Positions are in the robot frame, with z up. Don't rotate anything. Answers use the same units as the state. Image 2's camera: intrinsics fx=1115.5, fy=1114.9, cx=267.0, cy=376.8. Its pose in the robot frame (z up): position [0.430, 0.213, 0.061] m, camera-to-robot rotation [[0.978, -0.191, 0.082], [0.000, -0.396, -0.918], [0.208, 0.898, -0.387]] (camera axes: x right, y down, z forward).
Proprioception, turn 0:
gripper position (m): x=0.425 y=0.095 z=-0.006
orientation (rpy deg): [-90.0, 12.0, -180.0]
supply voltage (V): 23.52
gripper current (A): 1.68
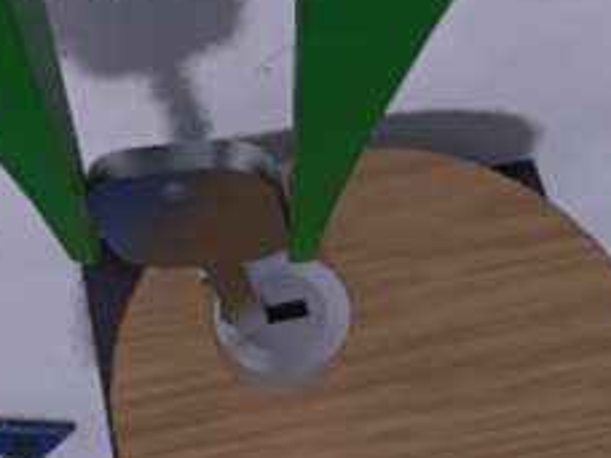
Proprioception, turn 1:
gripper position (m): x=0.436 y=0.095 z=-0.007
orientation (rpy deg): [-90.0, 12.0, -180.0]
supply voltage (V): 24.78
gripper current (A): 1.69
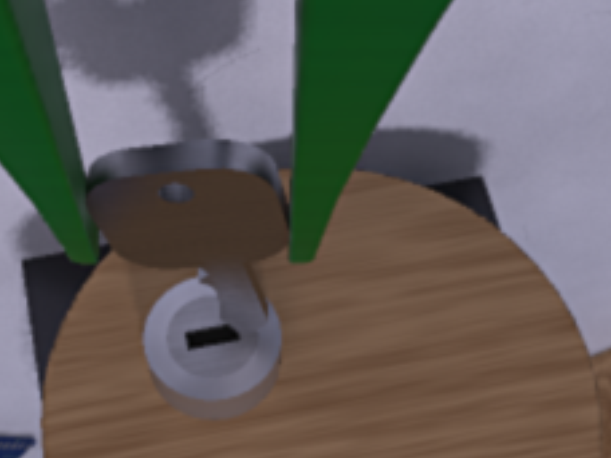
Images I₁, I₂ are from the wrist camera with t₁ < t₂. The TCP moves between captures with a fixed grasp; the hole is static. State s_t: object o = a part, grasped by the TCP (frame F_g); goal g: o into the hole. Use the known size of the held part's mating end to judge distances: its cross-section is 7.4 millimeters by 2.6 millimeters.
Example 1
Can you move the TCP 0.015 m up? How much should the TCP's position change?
x=0.000 y=0.000 z=0.015
